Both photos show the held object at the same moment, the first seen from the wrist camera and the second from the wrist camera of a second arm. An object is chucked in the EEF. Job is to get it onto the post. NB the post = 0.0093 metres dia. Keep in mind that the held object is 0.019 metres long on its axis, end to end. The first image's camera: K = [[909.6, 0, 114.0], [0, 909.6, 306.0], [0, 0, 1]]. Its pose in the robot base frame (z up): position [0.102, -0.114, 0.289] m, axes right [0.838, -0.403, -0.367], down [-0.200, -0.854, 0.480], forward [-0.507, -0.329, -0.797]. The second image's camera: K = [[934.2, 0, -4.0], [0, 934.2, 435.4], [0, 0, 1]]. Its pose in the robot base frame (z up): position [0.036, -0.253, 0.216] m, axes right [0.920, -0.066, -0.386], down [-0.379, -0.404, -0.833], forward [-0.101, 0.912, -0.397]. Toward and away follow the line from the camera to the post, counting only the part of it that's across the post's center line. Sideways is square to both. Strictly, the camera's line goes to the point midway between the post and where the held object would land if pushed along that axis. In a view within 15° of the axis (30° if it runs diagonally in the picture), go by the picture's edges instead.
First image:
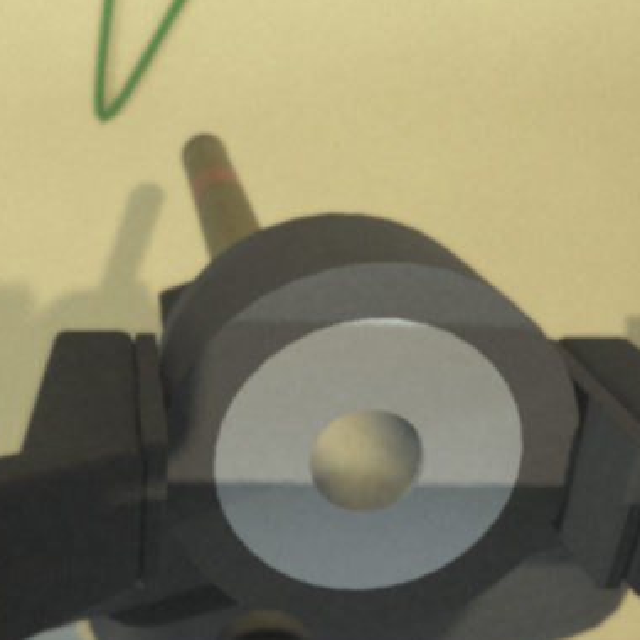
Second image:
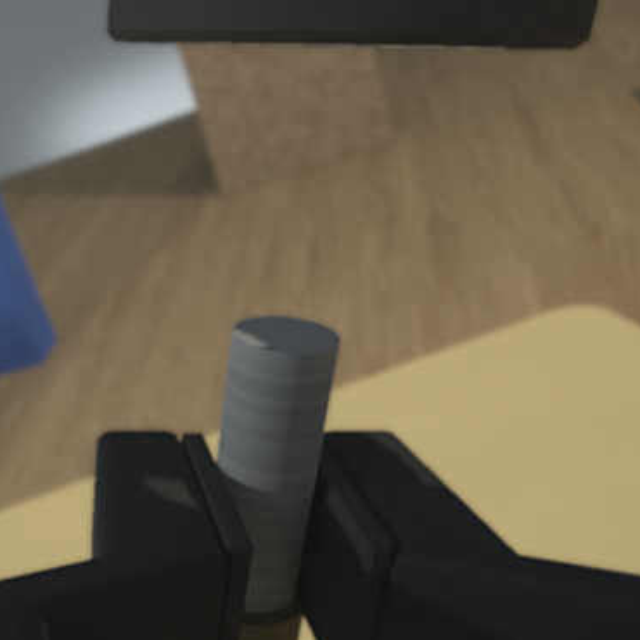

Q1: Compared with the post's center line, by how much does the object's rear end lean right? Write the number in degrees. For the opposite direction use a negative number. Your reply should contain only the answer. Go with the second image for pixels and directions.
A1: -1
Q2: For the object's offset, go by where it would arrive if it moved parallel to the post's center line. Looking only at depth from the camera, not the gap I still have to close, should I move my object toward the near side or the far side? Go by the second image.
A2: Toward the near side.
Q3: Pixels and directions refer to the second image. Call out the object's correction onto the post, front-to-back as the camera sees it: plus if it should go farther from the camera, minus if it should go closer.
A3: -12.6 mm
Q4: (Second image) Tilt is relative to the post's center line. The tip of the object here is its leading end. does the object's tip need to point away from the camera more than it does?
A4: yes
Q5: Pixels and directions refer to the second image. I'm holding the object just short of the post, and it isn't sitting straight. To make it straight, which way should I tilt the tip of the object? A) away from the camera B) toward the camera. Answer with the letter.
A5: A
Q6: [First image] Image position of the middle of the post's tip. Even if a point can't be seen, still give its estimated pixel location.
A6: x=284, y=377
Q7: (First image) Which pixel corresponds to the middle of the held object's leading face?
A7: x=324, y=378
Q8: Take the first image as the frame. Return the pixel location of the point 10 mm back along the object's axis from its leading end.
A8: x=344, y=417
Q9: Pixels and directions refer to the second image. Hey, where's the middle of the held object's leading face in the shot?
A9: x=330, y=45
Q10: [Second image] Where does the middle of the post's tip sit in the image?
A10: x=286, y=333
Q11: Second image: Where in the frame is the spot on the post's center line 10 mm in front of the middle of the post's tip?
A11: x=303, y=222
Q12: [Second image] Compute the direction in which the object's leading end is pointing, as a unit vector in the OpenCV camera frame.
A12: [-0.02, 0.92, 0.38]
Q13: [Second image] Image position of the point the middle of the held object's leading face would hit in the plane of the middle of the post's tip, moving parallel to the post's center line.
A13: x=292, y=290
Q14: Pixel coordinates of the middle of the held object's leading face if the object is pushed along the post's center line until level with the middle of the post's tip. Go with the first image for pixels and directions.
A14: x=288, y=297
